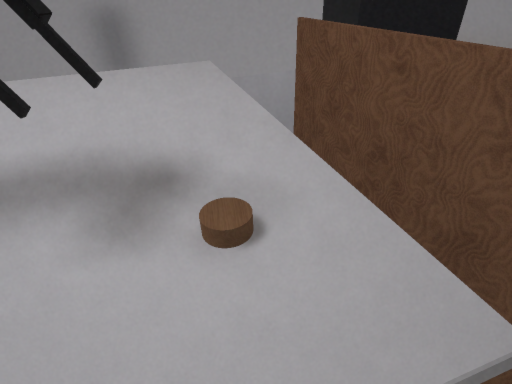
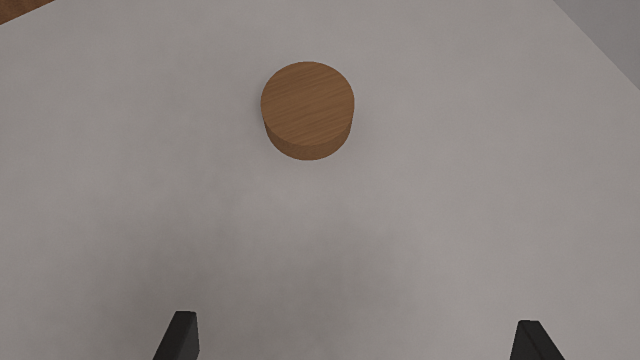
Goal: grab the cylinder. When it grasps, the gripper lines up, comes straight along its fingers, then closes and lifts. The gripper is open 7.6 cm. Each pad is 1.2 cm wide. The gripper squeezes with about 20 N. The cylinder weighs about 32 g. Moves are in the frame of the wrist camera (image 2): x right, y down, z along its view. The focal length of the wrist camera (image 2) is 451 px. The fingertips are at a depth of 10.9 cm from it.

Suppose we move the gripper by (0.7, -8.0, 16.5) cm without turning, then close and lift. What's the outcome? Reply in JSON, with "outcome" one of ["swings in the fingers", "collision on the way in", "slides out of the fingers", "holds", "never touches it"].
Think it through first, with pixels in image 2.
Open fingertips: (282, 107) and (407, 111)
Their height above the table: 1.0 cm
Way in: a finger hits the cylinder at (278, 126).
Answer: {"outcome": "collision on the way in"}

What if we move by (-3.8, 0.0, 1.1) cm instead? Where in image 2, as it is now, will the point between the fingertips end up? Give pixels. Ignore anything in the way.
(210, 321)

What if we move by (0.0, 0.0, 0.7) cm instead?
(353, 326)

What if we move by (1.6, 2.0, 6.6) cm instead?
(384, 328)

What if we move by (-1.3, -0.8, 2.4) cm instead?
(303, 280)

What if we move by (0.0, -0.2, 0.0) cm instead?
(356, 328)

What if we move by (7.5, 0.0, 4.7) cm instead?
(560, 288)

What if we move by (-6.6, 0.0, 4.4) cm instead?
(151, 291)
